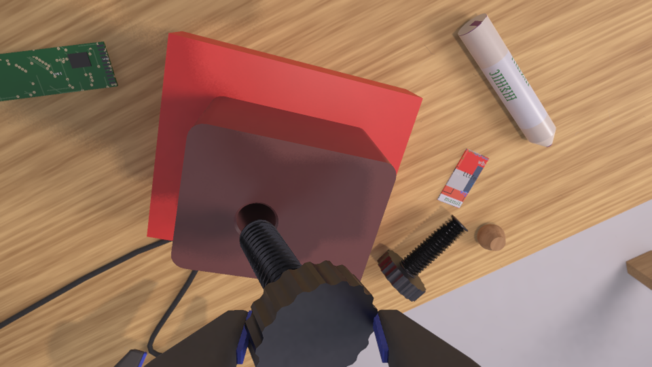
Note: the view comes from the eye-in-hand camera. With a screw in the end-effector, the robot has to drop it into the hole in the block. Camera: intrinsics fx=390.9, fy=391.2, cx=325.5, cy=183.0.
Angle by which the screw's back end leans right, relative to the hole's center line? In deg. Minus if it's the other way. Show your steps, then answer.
Tip at (257, 236)
50 mm back along its center line: (305, 314)
If it were straight, that would be at (250, 322)
The difference has a component of 54.8 px right
At about 3.34 px/mm, that's 54.8 / 3.34 = 16.4 mm
Its back end leans asin(16.4 / 50) = 19° that way, so its tip points left
Answer: +19
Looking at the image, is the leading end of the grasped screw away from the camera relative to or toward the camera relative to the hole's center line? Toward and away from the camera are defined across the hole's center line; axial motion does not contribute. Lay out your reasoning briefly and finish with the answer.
Tip at (257, 236), hole at (256, 221)
Gap along the axis ≈ 10.6 mm
Pushed straight in, it lands at (258, 223)
Its miss has a component of 1.7 px away from the camera
Scale that way ≈ 2.03 px/mm
Offset = 1.7 / 2.03 = 0.8 mm
Answer: away
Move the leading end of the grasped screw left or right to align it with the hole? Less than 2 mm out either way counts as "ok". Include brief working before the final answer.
Tip at (257, 236), hole at (256, 221)
Gap along the axis ≈ 10.6 mm
Pushed straight in, it lands at (258, 223)
Its miss has a component of 2.4 px right
Scale that way ≈ 2.33 px/mm
Offset = 2.4 / 2.33 = 1.0 mm
Answer: ok
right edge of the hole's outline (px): (276, 223)
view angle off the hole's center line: 28°
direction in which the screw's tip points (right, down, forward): [-0.44, -0.37, 0.82]
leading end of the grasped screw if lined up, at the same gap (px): (255, 234)
